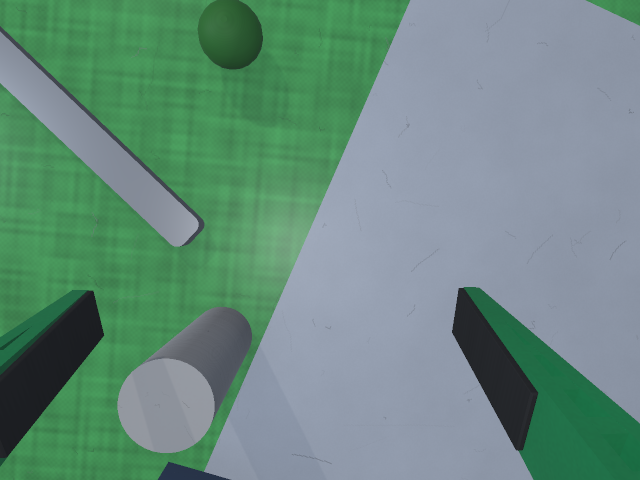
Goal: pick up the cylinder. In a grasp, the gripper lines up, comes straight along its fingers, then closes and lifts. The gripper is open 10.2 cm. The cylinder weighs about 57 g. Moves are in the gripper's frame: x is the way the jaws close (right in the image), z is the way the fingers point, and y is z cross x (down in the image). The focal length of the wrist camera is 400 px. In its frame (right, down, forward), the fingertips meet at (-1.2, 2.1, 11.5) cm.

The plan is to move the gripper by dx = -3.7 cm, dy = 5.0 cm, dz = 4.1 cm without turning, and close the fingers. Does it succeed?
Yes

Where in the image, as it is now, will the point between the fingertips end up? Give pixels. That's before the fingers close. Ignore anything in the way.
(205, 360)

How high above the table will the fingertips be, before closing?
4.0 cm
